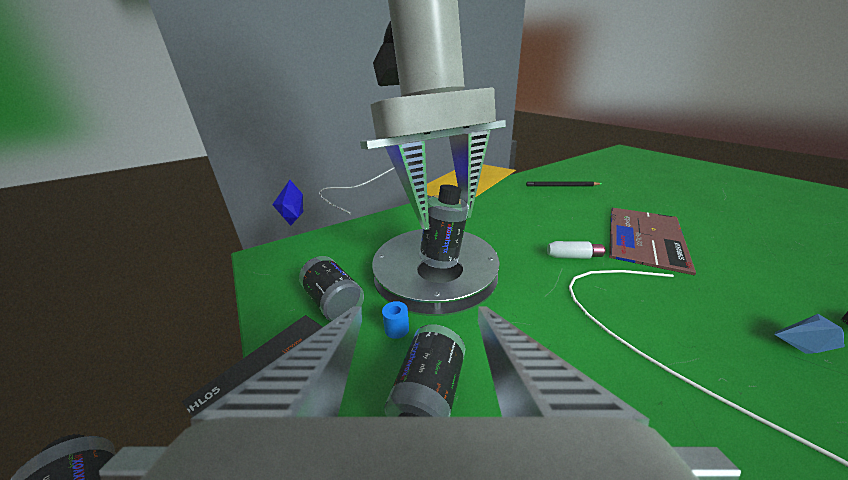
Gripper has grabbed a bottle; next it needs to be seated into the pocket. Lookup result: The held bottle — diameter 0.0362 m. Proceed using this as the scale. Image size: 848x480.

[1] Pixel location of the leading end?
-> [438, 259]
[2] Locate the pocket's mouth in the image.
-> [440, 268]
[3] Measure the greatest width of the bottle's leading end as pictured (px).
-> 34 px
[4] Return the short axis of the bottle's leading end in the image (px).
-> 17 px
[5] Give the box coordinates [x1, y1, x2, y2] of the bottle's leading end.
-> [421, 251, 455, 268]
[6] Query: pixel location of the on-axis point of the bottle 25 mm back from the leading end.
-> [442, 235]
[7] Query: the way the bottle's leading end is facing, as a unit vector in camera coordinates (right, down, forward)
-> [-0.13, 0.90, 0.41]
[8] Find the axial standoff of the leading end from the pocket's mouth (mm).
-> 8.6 mm
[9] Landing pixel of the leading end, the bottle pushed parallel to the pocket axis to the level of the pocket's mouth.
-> [438, 266]
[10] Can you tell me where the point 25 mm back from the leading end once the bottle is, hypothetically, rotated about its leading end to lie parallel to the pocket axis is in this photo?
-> [437, 236]
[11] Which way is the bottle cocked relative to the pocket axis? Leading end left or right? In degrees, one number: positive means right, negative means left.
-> -10
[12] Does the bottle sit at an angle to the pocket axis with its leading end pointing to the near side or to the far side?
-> near side
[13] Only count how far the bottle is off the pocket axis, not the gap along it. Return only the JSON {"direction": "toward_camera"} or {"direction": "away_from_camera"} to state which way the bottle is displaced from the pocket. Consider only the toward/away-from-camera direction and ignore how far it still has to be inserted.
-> {"direction": "away_from_camera"}
